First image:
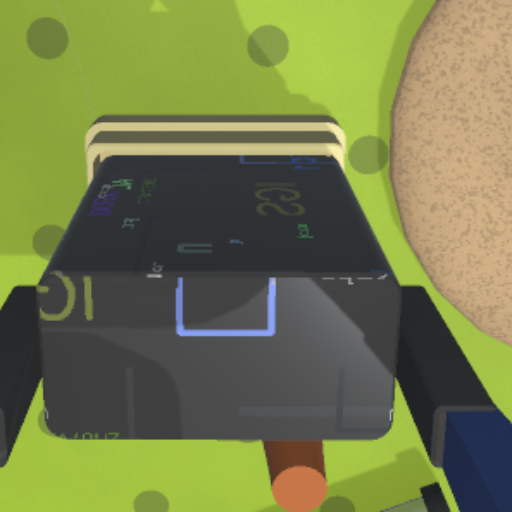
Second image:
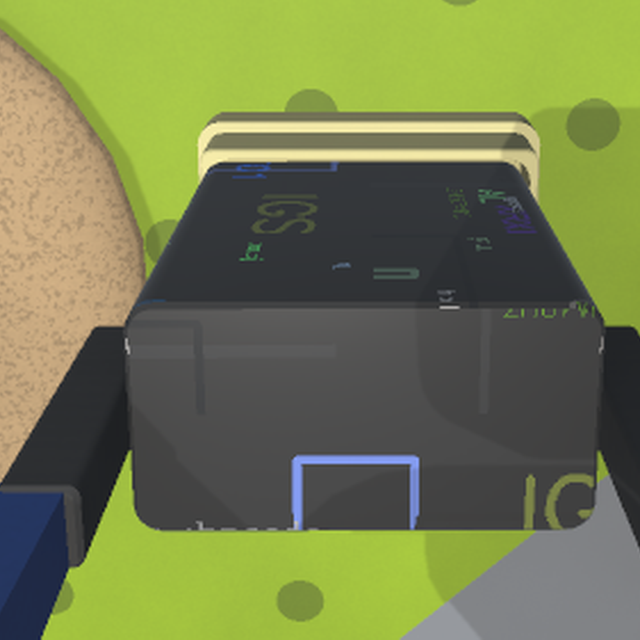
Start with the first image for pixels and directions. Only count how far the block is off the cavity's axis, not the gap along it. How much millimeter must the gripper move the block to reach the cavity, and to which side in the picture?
1.1 mm to the left

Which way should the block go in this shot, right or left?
It should go left.

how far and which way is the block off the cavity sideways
1.1 mm right
